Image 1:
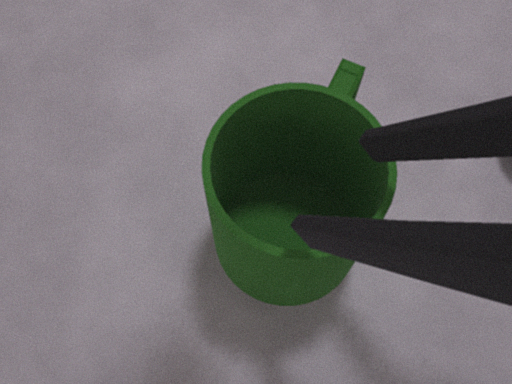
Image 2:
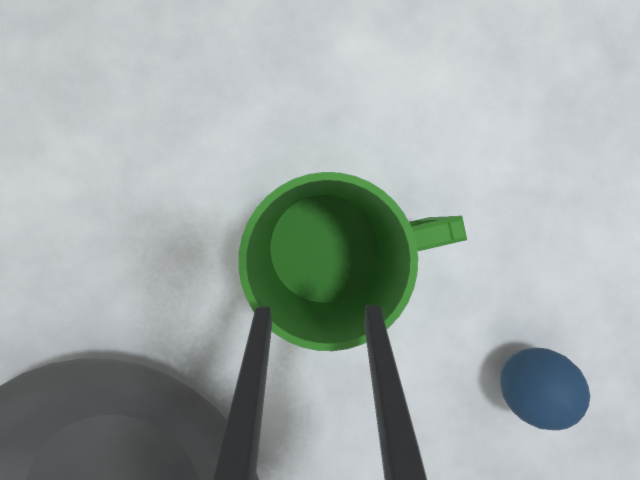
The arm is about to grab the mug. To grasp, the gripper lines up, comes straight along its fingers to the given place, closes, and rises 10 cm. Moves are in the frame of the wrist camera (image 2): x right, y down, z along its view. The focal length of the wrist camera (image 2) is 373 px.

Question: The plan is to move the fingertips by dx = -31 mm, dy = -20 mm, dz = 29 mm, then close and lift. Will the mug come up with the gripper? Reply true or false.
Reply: true
